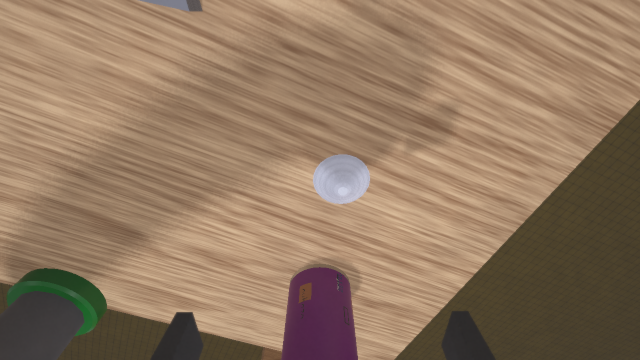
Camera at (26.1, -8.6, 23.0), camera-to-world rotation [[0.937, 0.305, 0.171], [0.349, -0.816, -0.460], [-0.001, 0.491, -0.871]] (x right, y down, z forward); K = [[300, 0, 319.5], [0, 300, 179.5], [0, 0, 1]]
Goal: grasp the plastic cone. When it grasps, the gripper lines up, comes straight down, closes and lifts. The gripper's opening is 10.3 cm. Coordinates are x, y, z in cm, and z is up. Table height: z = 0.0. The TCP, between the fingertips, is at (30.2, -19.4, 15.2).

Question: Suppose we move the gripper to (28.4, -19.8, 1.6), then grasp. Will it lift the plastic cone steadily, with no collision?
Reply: No.

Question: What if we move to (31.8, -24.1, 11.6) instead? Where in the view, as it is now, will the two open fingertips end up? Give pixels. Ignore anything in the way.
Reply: (234, 326) and (405, 326)

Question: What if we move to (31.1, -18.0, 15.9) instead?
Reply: (222, 331) and (494, 330)
